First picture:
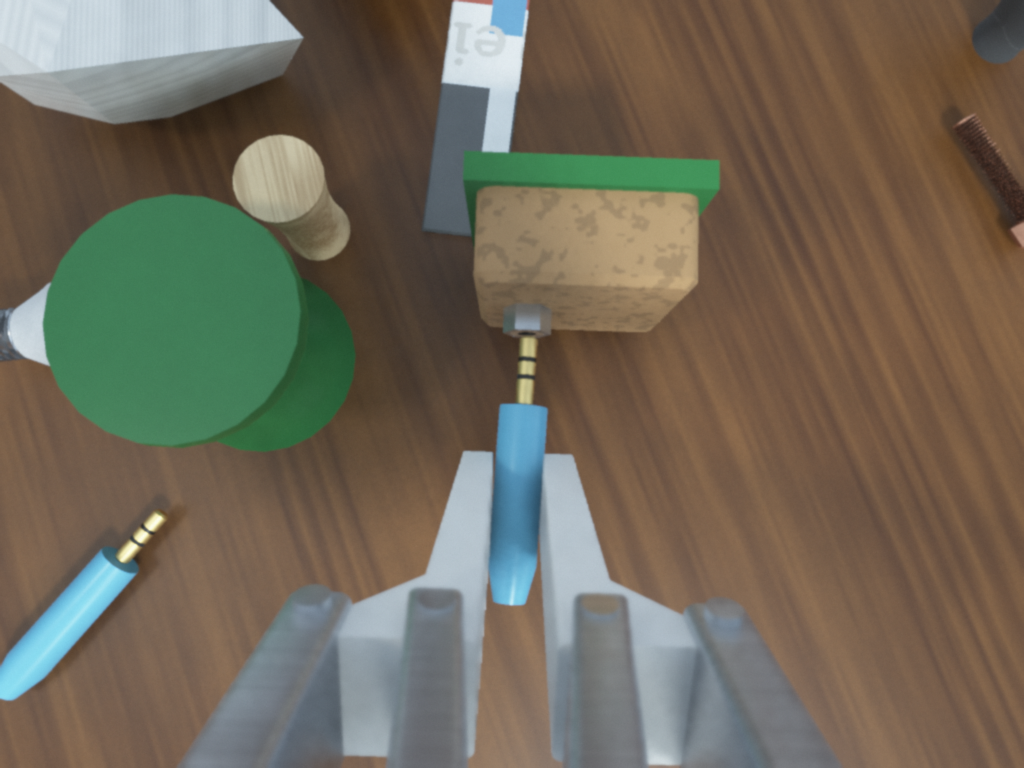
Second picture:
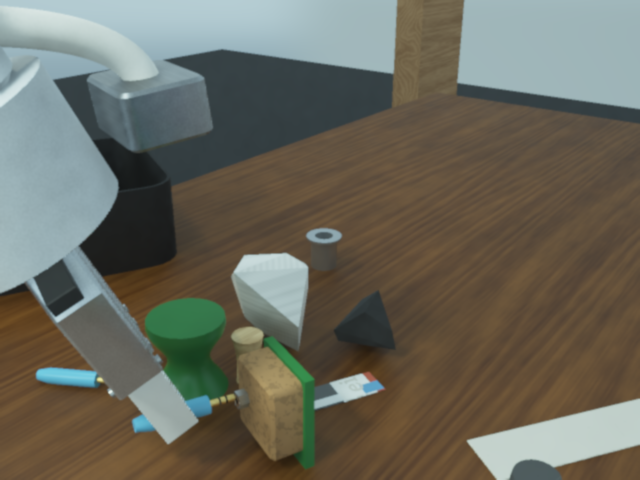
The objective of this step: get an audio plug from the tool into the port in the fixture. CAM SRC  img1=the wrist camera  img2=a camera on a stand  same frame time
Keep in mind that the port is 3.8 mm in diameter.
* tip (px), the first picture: (529, 337)
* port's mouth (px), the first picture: (526, 333)
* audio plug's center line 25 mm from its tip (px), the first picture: (519, 463)
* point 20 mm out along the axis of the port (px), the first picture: (523, 432)
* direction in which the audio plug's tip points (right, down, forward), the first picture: [0.08, -0.99, 0.13]
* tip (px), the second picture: (234, 396)
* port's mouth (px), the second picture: (236, 400)
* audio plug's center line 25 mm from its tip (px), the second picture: (187, 410)
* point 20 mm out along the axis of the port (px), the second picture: (199, 413)
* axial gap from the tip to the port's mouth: 1 mm
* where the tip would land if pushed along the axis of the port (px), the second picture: (236, 396)
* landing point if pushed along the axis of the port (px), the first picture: (529, 330)
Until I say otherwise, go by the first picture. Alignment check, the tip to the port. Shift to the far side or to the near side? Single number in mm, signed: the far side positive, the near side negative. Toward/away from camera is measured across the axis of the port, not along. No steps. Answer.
3
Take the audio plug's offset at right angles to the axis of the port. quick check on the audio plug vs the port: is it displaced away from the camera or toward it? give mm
toward the camera, 3 mm
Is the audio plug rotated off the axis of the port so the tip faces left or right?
right
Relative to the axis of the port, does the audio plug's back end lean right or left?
left
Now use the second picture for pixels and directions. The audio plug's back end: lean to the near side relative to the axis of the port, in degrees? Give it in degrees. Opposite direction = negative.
-1
